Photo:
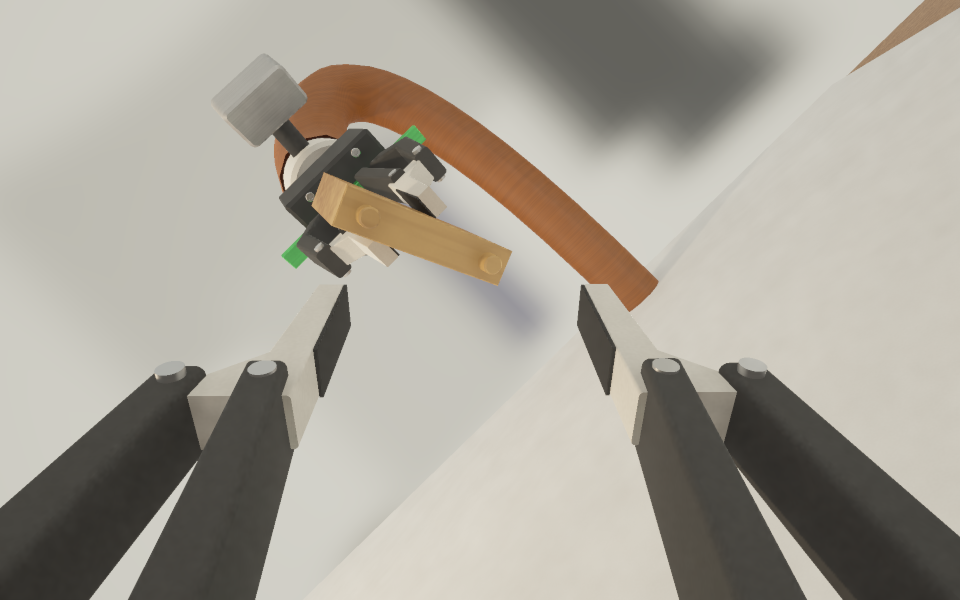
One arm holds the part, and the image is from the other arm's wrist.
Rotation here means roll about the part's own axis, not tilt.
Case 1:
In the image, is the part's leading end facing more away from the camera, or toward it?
Toward

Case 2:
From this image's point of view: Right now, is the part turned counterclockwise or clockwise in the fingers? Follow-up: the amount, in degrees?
24 deg counterclockwise

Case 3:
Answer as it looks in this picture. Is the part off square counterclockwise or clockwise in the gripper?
Counterclockwise
